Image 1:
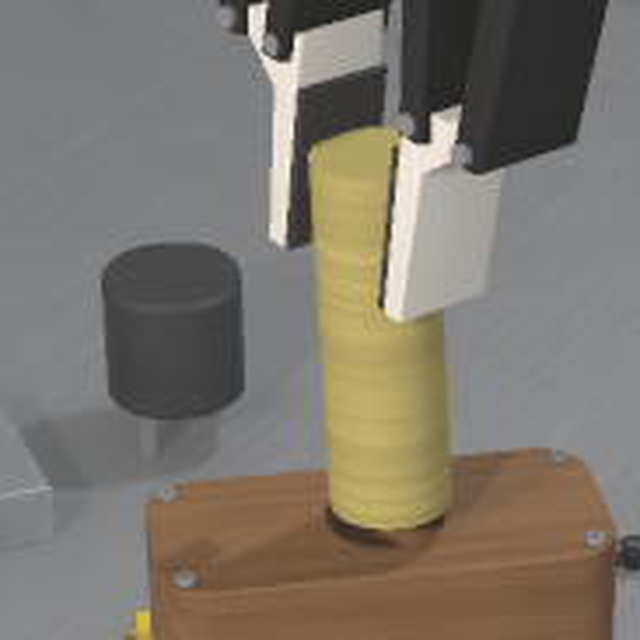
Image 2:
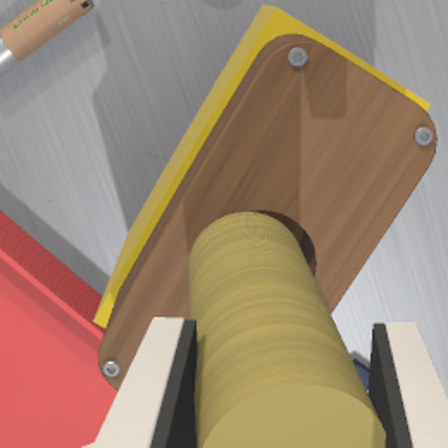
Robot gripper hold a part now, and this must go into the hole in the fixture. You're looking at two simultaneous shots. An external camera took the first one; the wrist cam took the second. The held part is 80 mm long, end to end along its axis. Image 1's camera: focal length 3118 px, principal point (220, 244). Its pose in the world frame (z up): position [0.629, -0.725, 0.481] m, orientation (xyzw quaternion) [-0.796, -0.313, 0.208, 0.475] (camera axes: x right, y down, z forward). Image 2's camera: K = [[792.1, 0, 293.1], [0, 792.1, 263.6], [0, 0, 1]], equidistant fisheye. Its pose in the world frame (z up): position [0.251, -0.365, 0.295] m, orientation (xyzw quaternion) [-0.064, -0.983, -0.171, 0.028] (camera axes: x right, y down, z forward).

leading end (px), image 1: (390, 498)
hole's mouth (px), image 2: (260, 264)
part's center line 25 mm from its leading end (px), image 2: (256, 310)
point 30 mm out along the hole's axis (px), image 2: (266, 314)

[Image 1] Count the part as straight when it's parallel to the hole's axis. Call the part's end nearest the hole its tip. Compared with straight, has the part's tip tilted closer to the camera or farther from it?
Closer to the camera.
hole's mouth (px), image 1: (385, 514)
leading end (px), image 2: (245, 267)
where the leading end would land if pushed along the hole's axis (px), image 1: (391, 524)
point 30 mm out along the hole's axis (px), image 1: (384, 393)
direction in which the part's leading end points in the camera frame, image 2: [-0.14, -0.33, 0.93]
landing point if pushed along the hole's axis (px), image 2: (245, 258)

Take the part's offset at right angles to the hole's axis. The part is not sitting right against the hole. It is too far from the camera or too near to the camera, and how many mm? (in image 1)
Too near to the camera, by 4 mm.
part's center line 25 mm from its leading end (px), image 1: (385, 393)

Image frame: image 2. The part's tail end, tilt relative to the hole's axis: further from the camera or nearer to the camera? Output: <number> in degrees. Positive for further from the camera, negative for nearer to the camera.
0.5

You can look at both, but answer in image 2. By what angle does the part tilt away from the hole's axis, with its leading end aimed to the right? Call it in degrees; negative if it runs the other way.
-3.4

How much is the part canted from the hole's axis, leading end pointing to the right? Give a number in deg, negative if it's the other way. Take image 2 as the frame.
-3.4
